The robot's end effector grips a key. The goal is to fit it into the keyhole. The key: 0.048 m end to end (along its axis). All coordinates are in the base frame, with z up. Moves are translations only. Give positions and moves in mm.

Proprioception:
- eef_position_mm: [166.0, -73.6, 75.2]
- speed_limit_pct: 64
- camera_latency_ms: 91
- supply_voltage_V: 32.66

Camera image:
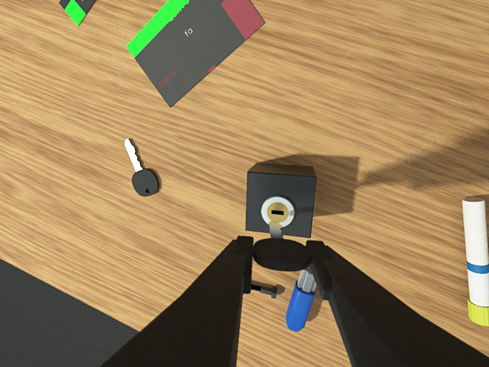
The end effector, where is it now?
[166.0, -73.6, 75.2]

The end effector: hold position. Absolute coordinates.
[166.0, -73.6, 75.2]
